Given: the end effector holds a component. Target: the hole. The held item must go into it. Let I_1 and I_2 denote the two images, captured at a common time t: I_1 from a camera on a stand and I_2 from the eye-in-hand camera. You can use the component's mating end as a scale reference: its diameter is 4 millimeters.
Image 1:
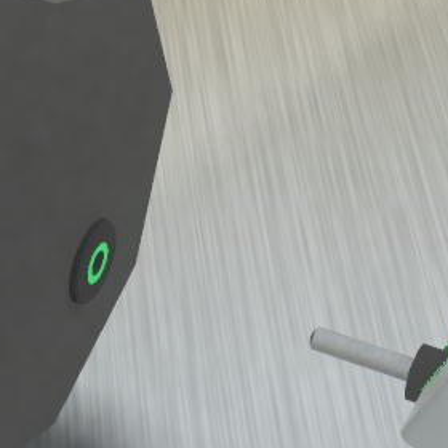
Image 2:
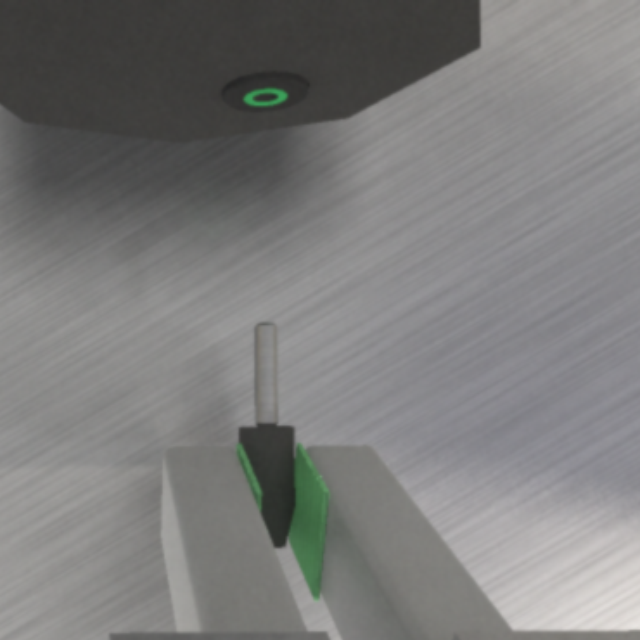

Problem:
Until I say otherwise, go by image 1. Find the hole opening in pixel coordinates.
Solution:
(97, 263)
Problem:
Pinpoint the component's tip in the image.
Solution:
(312, 337)
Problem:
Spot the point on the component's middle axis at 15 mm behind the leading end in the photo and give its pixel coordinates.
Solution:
(397, 365)
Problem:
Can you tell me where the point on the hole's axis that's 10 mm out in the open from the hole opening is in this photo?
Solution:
(151, 281)
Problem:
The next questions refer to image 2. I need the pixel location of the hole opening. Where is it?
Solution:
(265, 97)
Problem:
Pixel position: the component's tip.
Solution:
(265, 323)
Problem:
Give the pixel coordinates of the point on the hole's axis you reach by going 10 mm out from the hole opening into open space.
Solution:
(265, 154)
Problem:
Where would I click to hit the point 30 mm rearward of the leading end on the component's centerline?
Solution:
(267, 495)
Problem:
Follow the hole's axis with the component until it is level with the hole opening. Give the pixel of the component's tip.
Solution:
(263, 97)
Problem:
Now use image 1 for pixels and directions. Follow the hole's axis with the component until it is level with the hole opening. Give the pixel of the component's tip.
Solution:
(96, 264)
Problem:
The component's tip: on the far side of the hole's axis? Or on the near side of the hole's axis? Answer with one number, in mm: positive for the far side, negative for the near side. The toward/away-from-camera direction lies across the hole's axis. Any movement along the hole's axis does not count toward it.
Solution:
-0.1
